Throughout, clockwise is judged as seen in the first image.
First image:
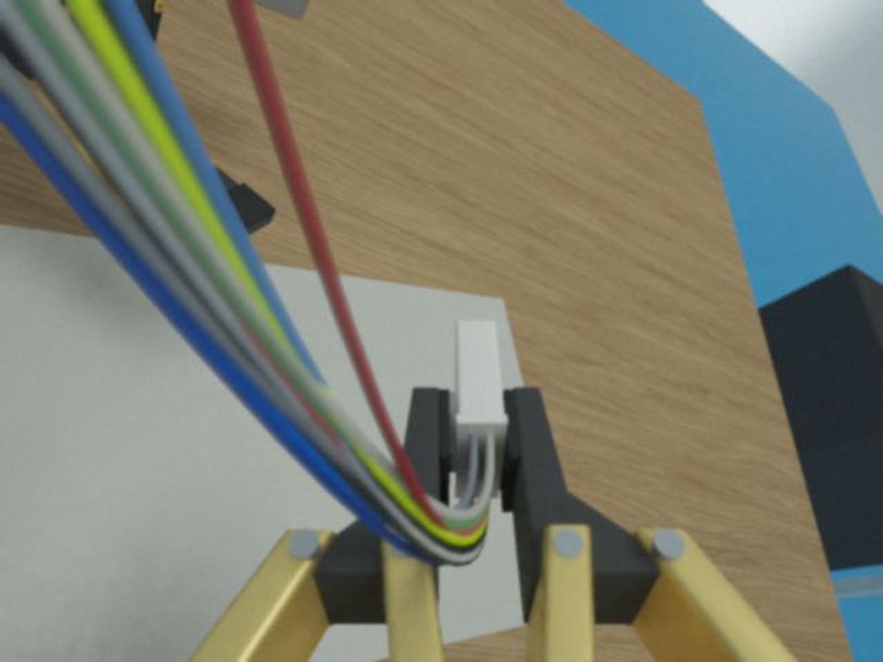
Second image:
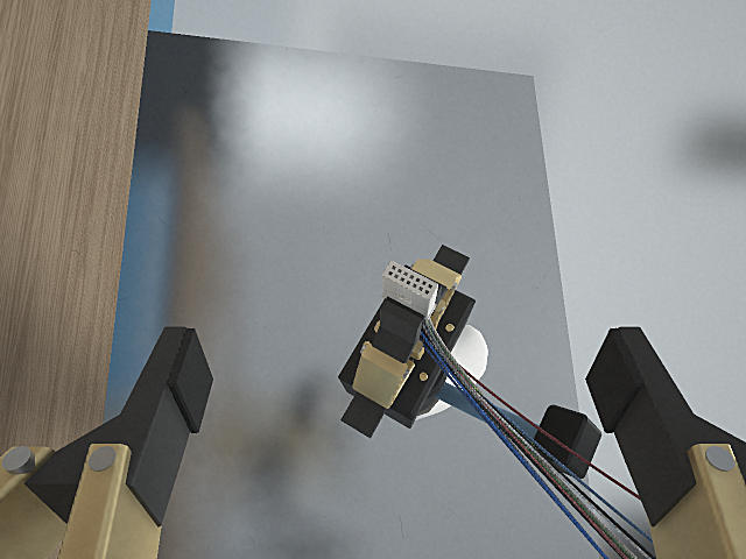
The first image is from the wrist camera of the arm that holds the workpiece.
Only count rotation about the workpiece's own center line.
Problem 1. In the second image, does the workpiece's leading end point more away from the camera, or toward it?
Toward
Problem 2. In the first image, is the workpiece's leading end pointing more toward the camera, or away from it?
Away
